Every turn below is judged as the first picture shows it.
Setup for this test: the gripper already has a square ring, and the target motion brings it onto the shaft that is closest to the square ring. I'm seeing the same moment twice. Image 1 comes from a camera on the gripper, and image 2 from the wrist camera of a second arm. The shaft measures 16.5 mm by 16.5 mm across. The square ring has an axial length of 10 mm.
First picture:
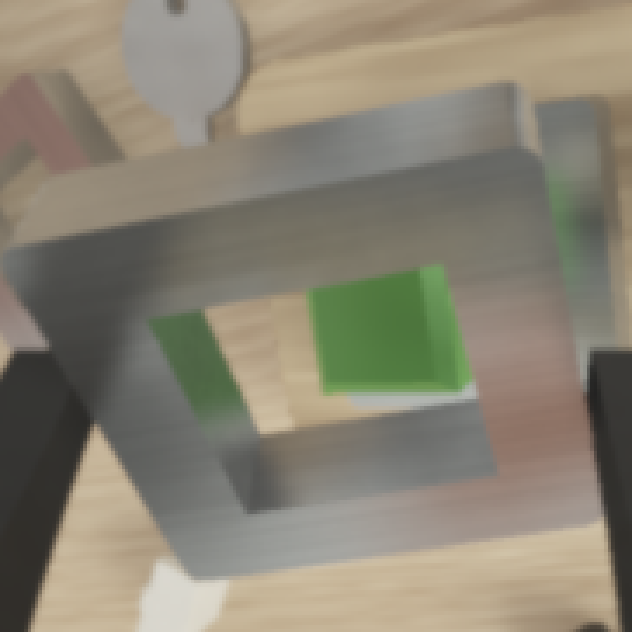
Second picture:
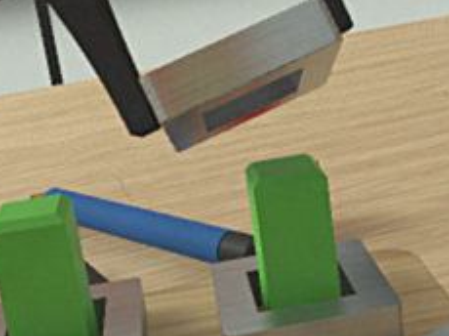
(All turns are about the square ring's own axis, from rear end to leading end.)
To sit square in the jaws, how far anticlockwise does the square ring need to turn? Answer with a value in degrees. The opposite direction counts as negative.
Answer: -13
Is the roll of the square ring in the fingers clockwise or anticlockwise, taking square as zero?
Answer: Anticlockwise
